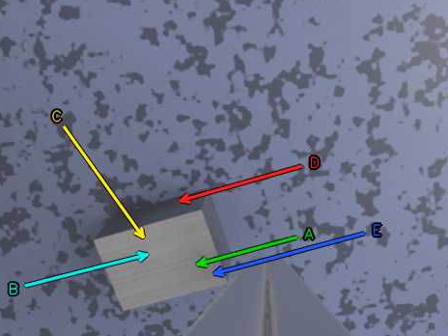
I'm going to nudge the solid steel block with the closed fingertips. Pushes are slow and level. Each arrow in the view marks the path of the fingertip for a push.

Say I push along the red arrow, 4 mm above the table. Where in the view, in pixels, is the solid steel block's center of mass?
(167, 247)

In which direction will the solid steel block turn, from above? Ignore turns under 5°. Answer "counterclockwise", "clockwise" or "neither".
counterclockwise
